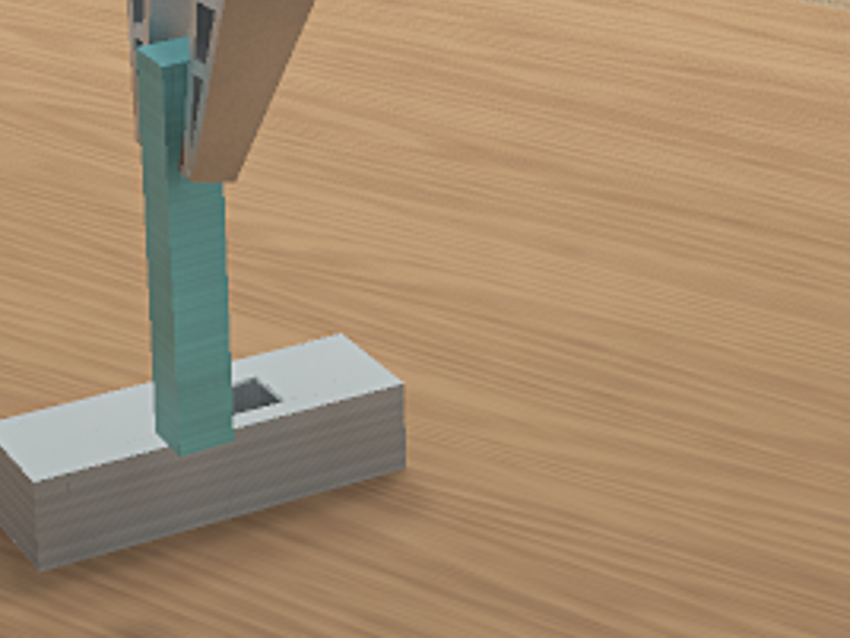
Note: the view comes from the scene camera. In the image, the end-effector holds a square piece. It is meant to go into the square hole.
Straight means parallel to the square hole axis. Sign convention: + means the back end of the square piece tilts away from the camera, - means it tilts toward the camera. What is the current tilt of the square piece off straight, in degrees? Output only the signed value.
-3
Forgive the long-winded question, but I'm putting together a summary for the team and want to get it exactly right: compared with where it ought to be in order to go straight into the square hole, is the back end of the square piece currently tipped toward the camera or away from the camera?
Toward
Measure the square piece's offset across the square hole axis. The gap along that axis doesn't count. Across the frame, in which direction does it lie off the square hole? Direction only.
left
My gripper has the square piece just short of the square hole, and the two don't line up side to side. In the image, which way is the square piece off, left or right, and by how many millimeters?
Left, 9.7 mm
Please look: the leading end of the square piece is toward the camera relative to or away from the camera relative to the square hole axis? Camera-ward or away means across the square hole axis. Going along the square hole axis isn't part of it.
toward
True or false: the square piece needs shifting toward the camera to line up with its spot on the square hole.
False
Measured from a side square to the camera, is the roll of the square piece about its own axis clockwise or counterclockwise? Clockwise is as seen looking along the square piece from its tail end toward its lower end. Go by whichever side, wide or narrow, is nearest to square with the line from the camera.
counterclockwise
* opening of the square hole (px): (241,396)
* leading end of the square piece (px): (194,436)
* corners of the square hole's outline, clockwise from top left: (199,392), (256,377), (282,400), (225,415)
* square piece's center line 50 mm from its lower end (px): (184,205)
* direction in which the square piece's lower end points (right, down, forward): [0.00, 0.95, 0.31]
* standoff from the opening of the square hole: 11.5 mm
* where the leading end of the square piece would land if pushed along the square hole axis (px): (197,489)
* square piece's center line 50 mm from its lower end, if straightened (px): (183,200)
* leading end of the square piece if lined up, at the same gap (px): (238,346)
